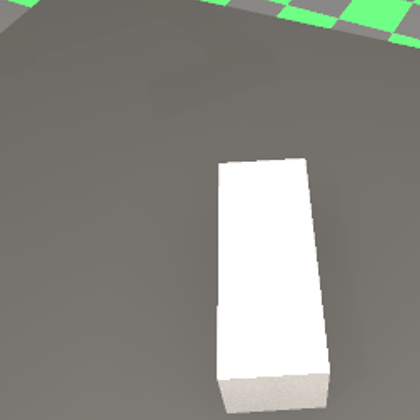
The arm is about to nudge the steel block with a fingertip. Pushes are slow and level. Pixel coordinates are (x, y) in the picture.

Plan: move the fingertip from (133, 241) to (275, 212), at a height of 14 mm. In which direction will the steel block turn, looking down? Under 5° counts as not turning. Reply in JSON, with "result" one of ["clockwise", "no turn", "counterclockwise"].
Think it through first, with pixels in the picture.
In the picture, it goes mostly right.
The center of mass is at (268, 276).
The push's line passes above the center of mass.
Pushing right, above the center of mass, turns it clockwise.
Answer: {"result": "clockwise"}
